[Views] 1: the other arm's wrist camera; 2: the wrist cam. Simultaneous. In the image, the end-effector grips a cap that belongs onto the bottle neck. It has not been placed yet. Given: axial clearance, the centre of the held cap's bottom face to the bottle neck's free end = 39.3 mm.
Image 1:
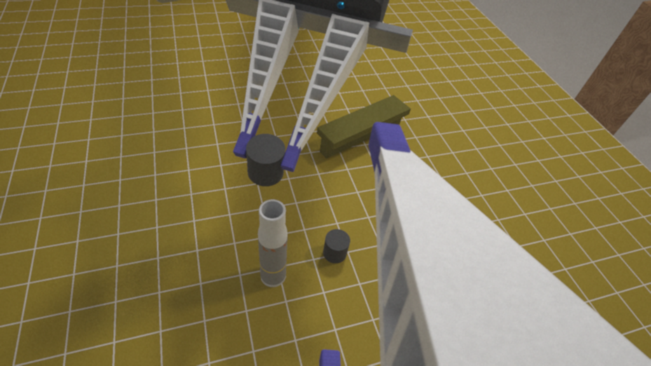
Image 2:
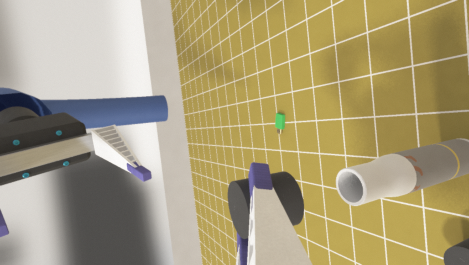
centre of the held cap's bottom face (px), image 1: (265, 172)
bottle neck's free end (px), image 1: (272, 209)
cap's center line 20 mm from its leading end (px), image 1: (265, 152)
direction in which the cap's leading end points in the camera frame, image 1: [-0.12, 0.57, 0.82]
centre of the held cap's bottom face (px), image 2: (288, 197)
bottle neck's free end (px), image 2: (349, 186)
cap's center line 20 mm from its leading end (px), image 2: (247, 207)
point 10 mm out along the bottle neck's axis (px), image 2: (335, 191)
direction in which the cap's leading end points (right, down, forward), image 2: [0.93, -0.13, 0.34]
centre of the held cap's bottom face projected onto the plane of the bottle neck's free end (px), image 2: (353, 180)
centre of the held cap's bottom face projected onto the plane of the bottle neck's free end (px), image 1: (266, 208)
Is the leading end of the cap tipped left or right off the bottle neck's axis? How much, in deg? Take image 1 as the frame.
left, 1 deg
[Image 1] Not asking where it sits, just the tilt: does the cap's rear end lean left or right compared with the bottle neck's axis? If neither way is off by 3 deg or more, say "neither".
neither
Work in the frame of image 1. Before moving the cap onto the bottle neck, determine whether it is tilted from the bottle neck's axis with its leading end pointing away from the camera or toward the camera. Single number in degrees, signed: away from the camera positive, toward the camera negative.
6
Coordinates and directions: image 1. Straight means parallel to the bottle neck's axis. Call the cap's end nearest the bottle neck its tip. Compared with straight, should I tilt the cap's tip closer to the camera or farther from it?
Closer to the camera.
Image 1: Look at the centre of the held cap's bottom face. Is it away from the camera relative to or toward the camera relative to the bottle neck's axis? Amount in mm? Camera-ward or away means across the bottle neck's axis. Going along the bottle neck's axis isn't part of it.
away, 1.6 mm
